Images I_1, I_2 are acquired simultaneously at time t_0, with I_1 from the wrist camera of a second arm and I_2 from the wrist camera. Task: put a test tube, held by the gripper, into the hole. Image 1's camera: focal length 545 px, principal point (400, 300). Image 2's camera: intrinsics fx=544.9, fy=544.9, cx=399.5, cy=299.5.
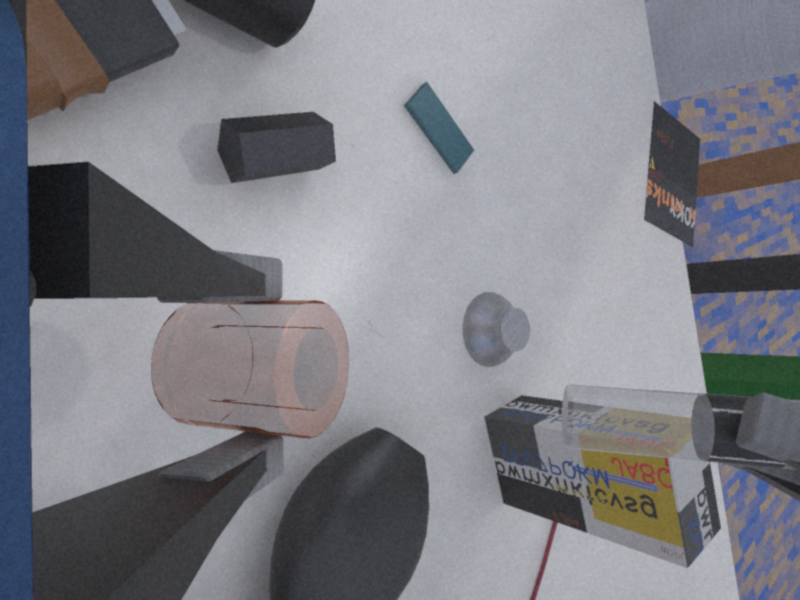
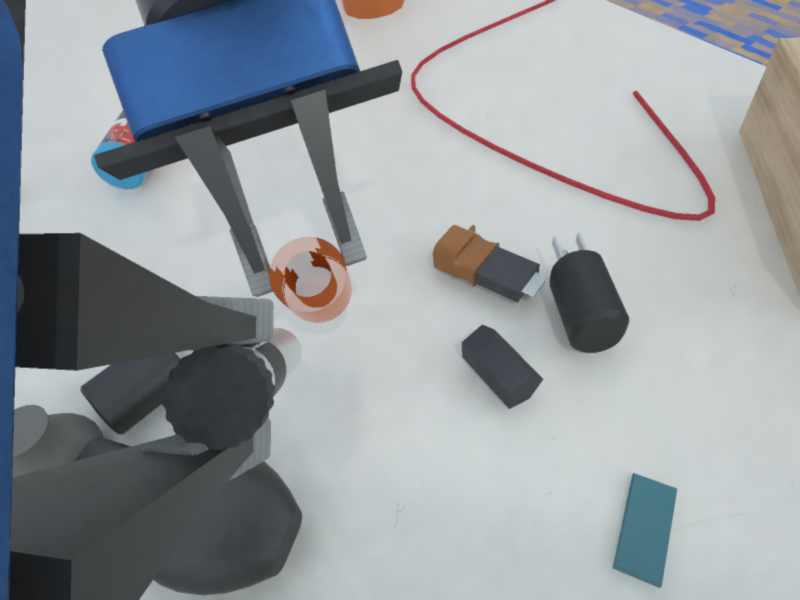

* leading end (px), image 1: (564, 415)
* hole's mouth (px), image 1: (317, 368)
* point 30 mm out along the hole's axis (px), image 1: (448, 376)
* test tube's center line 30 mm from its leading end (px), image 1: (702, 426)
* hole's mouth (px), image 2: (307, 273)
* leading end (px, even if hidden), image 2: (276, 353)
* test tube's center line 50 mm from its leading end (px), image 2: (231, 386)
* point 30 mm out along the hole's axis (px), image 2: (294, 253)
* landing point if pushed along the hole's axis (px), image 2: (302, 363)
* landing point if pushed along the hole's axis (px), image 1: (380, 400)

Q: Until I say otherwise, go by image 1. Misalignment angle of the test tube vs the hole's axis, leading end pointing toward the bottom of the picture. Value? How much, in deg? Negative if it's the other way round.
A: 0

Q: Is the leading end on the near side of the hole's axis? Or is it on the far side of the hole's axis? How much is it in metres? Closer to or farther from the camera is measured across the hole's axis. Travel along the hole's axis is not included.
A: far side, 0.0338 m

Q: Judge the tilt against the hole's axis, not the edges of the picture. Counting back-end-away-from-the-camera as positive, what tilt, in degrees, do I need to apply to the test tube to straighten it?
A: -12 degrees

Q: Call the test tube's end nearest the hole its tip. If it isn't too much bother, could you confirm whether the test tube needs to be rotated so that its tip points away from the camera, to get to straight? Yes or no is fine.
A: Yes

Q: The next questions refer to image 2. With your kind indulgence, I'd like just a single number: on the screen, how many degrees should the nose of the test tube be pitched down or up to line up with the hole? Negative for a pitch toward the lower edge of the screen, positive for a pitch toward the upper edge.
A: -12°
